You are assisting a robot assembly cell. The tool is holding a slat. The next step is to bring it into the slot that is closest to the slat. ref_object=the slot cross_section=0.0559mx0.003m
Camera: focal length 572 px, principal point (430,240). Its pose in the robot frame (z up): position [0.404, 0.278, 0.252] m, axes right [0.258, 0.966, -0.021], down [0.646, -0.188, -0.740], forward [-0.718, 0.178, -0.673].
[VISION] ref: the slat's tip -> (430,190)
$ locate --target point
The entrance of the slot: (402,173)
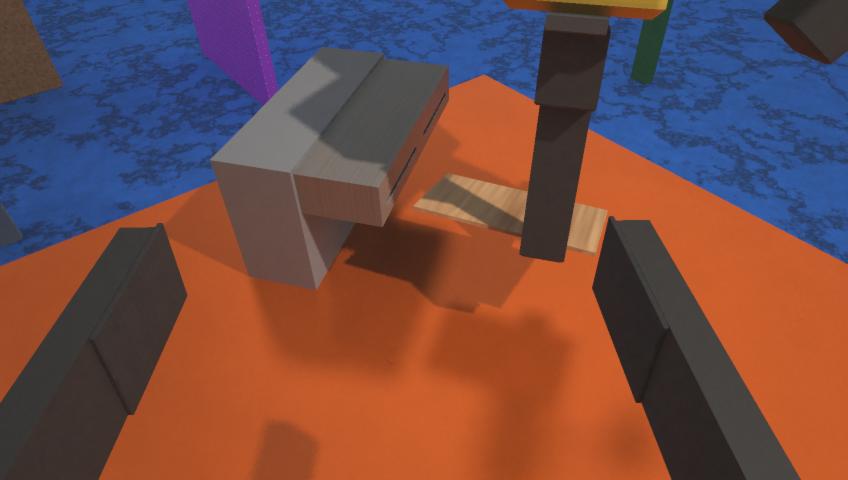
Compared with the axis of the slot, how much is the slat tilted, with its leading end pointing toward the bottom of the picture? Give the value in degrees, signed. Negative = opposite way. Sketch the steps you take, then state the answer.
Leading end at (430,190)
50 mm back along its center line: (514,210)
If it were straight, that would be at (516,203)
The difference has a component of 7.1 px toward the bottom of the picture
At about 1.79 px/mm, that's 7.1 / 1.79 = 4.0 mm
Its tail end leans asin(4.0 / 50) = 5° that way, so its leading end points toward the top of the picture
Answer: -5
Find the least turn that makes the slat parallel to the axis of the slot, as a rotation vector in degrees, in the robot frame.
[1, 0, 6]
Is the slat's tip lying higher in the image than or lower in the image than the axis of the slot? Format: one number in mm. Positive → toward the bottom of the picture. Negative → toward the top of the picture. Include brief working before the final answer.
Leading end at (430,190), slot at (402,173)
Gap along the axis ≈ 18.7 mm
Pushed straight in, it lands at (400,185)
Its miss has a component of 11.8 px toward the bottom of the picture
Scale that way ≈ 1.71 px/mm
Offset = 11.8 / 1.71 = 6.9 mm
Answer: 6.9
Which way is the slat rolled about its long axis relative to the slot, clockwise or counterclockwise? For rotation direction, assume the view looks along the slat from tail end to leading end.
clockwise
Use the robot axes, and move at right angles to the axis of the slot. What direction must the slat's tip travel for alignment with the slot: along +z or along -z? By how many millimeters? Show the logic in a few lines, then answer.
Move toward the bottom of the picture ≈ -6.9 mm, along [0.53, -0.31, -0.79]
Move to the far side ≈ 0.9 mm, along [-0.68, 0.40, -0.61]
z: -6.9 × -0.79 + 0.9 × -0.61 = 4.9 mm
Answer: +z, 4.9 mm
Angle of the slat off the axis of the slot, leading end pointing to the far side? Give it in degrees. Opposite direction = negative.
4
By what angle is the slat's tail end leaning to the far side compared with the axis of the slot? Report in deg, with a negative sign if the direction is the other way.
-4
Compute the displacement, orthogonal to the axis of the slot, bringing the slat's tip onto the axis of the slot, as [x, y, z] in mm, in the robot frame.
[-4.2, 2.5, 4.9]
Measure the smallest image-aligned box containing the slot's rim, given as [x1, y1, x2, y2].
[386, 146, 416, 204]
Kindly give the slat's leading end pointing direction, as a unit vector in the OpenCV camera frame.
[-0.93, -0.25, 0.28]
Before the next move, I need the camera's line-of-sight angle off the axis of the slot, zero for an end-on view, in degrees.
74°
